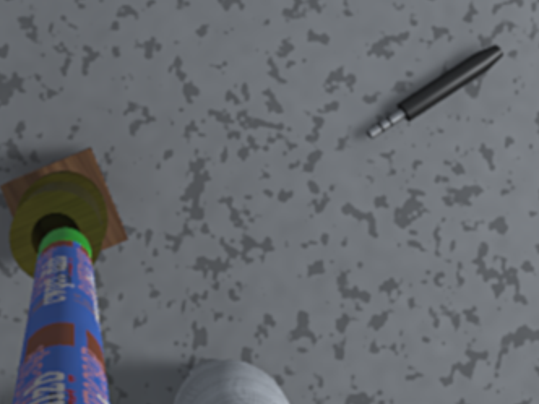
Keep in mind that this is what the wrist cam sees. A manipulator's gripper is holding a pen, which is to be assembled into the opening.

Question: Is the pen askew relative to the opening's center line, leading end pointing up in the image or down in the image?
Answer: Up

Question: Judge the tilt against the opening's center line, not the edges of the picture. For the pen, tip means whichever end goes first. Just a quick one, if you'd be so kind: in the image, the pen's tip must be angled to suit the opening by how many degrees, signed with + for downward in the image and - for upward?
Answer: +4°

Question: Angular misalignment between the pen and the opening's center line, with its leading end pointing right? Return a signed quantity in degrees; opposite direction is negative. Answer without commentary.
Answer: -1

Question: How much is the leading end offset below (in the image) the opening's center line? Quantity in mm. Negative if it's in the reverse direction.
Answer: -0.3
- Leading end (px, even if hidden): (64, 253)
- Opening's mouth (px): (55, 237)
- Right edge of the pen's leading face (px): (85, 253)
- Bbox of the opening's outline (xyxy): [30, 212, 80, 262]
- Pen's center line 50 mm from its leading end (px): (63, 322)
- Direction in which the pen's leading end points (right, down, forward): [-0.04, -0.02, 1.00]

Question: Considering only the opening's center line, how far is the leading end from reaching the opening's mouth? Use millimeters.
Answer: Hard to tell from nearly end-on: probably 19 to 41 mm. A side view would help.
